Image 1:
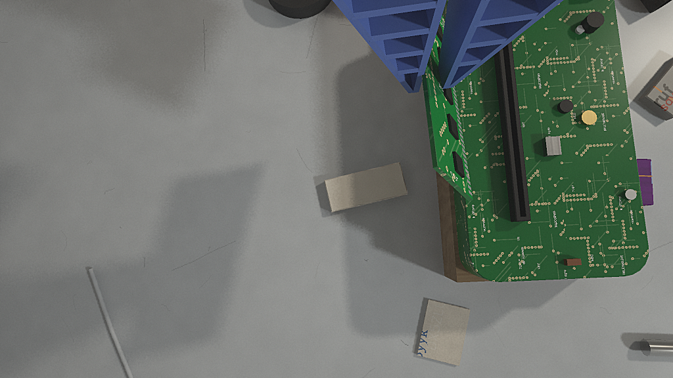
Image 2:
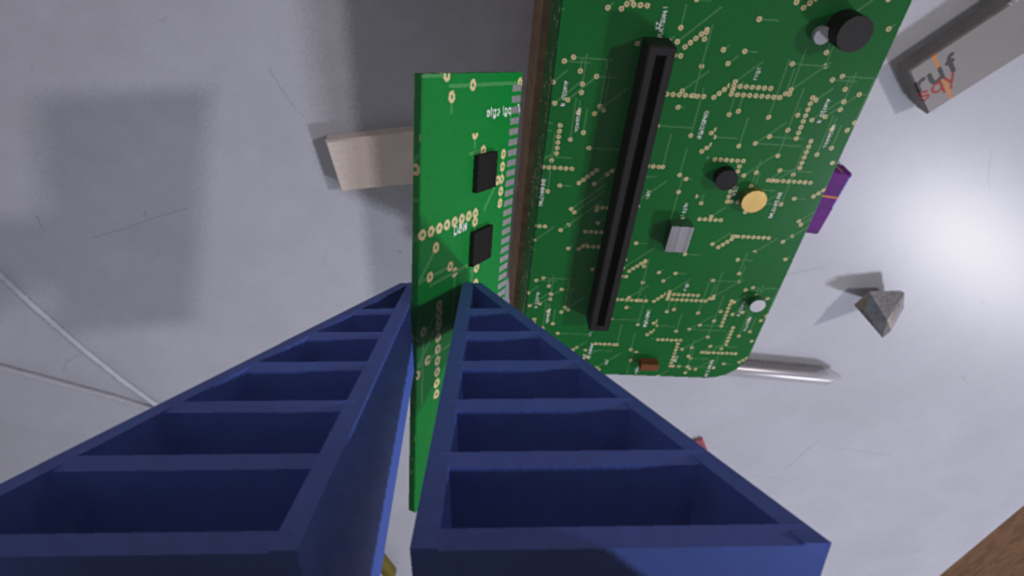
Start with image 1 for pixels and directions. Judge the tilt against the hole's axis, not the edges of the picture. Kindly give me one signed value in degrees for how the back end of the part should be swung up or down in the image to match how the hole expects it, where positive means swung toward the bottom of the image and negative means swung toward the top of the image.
+13°
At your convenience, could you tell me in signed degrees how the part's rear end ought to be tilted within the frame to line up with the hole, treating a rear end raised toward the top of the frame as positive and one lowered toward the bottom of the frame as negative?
-13°
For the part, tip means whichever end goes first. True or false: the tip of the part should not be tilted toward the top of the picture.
False
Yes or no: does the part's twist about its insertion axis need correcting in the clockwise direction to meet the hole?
Yes
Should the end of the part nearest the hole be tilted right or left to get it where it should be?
left
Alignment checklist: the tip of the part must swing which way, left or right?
left
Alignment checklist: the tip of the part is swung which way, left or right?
right
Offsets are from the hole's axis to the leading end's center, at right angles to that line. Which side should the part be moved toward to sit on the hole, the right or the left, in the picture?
right
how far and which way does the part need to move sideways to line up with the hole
33.0 mm right
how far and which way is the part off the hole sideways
33.0 mm left
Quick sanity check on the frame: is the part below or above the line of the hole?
Above
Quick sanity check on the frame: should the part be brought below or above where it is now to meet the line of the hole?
Below
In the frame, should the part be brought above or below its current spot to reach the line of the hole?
Below
